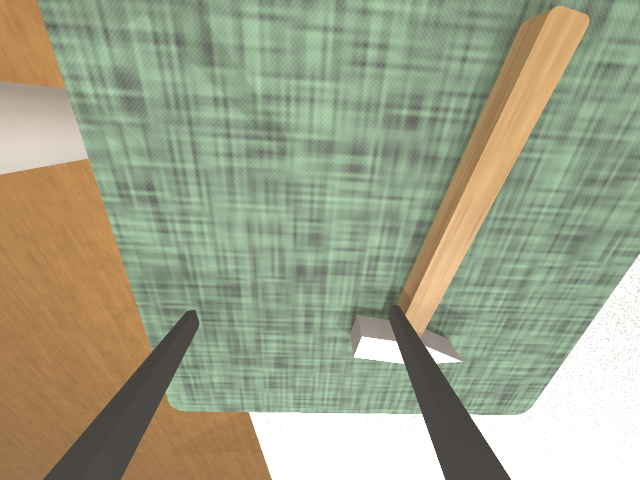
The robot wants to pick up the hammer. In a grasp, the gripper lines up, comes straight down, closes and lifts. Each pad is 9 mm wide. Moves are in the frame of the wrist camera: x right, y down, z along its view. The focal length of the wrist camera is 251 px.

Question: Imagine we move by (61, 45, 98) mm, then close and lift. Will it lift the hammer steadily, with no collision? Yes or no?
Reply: No
